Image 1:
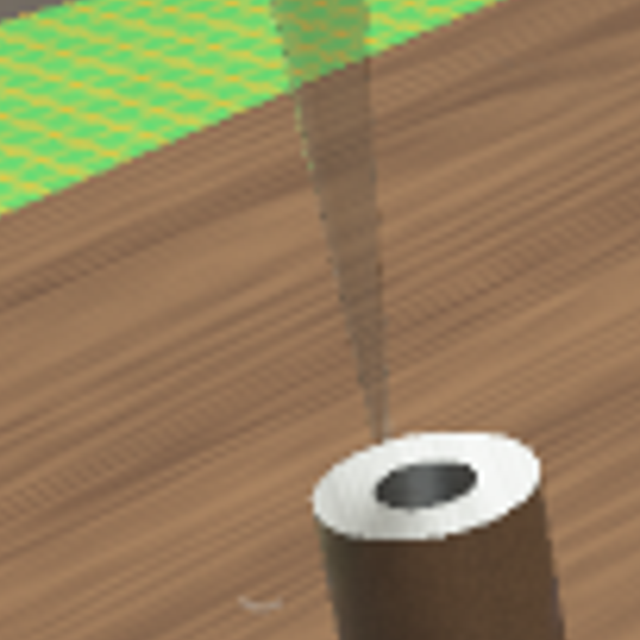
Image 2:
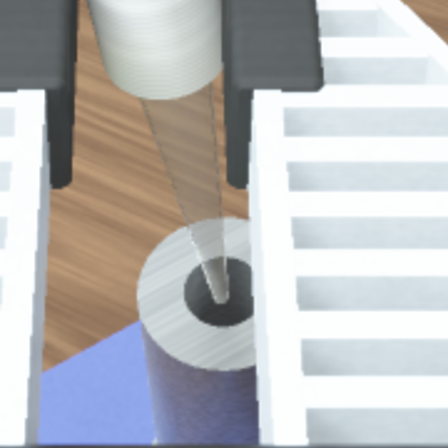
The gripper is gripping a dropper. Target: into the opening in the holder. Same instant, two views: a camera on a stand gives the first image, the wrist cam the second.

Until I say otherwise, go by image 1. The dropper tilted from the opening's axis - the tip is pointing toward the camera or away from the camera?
toward
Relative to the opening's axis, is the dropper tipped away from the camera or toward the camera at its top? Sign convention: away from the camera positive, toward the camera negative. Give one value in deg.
4.1
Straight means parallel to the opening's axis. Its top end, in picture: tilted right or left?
right
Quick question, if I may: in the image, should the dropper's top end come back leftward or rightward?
It should come back 1.7° leftward.
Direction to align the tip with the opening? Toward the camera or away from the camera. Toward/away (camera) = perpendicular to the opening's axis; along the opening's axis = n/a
toward
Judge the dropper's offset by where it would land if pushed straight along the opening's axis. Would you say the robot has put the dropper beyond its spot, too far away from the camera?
Yes
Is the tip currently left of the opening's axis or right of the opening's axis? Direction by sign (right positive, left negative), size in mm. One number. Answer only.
-2
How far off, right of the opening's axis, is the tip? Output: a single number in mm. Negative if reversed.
-2
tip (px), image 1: (382, 439)
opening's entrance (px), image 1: (425, 484)
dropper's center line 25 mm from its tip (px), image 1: (329, 81)
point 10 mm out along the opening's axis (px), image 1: (402, 350)
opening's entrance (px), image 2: (223, 291)
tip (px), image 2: (221, 297)
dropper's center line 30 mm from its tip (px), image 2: (173, 80)
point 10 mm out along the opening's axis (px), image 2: (218, 225)
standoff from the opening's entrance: 3 mm
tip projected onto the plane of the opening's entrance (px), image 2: (223, 317)
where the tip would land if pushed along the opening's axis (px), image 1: (390, 482)
